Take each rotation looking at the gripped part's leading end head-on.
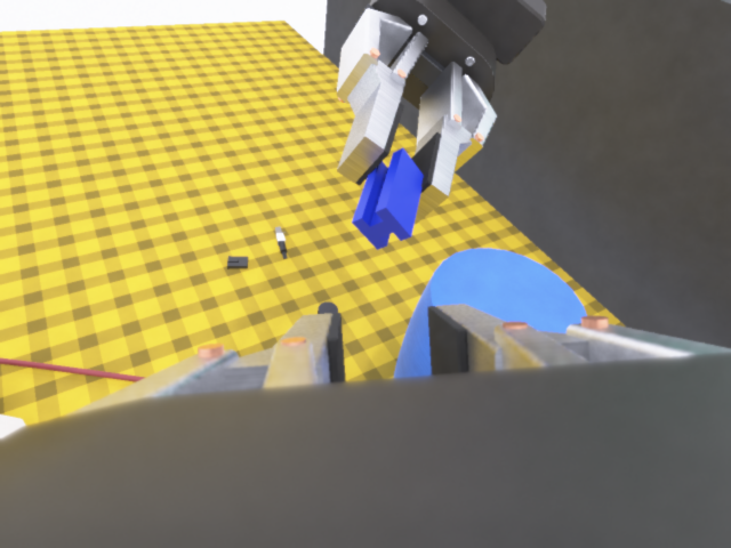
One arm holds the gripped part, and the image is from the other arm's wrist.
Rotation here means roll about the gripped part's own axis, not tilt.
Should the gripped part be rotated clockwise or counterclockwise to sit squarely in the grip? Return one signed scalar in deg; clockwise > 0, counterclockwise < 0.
-18
